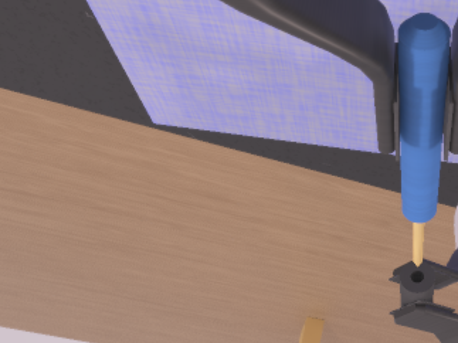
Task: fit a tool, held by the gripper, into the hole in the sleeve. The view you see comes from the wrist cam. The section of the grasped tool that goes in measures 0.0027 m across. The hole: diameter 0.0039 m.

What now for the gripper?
It's lined up and straight, so push it straight in.
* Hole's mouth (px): (417,276)
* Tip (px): (417,266)
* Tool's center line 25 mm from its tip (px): (419,219)
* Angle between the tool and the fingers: 0.0°
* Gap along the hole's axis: 0.0067 m
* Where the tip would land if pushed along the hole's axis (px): (417,276)
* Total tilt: 0.0°
